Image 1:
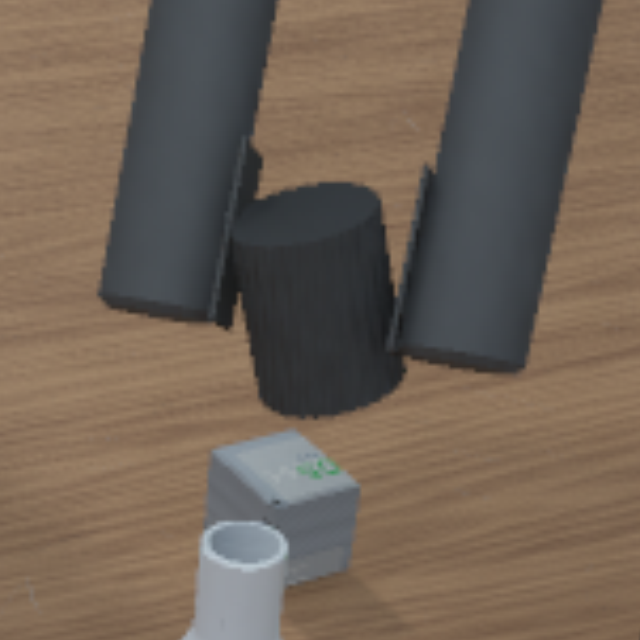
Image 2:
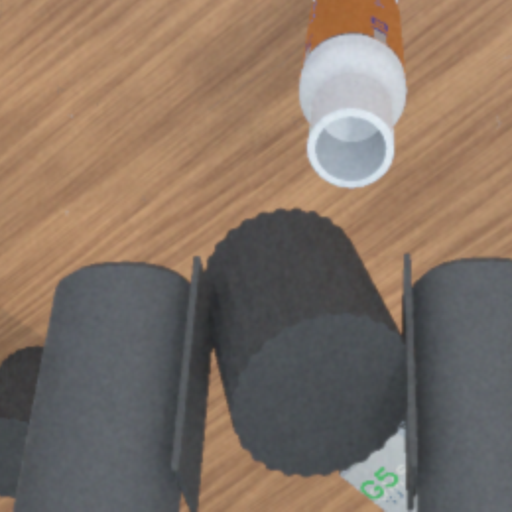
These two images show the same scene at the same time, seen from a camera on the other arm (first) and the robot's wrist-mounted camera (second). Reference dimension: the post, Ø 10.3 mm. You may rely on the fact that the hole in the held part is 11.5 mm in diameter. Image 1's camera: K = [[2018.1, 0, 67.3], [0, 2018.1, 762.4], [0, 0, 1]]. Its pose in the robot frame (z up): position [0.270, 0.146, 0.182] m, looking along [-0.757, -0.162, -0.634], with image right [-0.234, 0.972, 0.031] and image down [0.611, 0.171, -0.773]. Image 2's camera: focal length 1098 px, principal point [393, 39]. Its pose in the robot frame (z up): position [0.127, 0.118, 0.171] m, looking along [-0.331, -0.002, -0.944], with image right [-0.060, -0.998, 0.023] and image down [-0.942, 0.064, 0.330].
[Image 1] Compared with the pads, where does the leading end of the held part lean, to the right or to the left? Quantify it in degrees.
right, 15°
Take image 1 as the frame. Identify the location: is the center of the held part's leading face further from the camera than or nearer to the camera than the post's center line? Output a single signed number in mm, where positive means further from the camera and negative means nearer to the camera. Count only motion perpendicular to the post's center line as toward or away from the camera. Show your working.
Image 1: leading end at [332, 383], post at [244, 543]
Image 2: leading end at [280, 280], post at [350, 149]
Let g be the gap along the axis, d the offset away from image 1's camera, and s the offset to the right in image 1
s ≈ 7.8 mm
In image 1 it looks 18.6 mm out along the axis: 0.84 g + 0.54 d - 0.01 s = 18.6
In image 2 it looks 13.6 mm out along the axis: 0.42 g + 0.89 d + 0.18 s = 13.6
Solving: g = 19.3 mm, d = 4.6 mm
Final answer: +4.6
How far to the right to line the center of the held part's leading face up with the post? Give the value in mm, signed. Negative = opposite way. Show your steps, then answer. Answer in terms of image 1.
Leading end at [332, 383], post at [244, 543]
Gap along the axis ≈ 19.3 mm
Pushed straight on, it lands at [313, 529]
Its miss has a component of 66.7 px to the right
Scale that way ≈ 8.57 px/mm
Offset = 66.7 / 8.57 = 7.8 mm
Final answer: -7.8
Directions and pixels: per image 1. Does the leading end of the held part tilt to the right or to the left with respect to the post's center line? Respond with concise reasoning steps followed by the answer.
Leading end at [332, 383]
10 mm back along its center line: [317, 300]
If it were straight, that would be at [342, 300]
The difference has a component of 24.5 px to the left
At about 9.24 px/mm, that's 24.5 / 9.24 = 2.7 mm
Its back end leans asin(2.7 / 10) = 16° that way, so its leading end points to the right
Final answer: right
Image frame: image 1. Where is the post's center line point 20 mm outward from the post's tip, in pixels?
[260, 390]
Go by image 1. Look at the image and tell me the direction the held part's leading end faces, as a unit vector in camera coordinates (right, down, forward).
[0.23, 0.79, 0.56]
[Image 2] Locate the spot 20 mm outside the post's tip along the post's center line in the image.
[348, 233]
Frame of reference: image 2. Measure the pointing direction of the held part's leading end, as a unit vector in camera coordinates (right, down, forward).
[-0.29, -0.30, 0.91]
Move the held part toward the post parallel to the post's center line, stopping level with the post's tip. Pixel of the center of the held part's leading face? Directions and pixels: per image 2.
[292, 193]
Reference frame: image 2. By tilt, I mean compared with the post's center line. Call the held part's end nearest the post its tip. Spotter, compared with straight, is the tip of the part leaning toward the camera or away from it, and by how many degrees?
Away from the camera, 2°
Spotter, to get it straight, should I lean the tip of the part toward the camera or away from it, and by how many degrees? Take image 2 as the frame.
Toward the camera, 2°
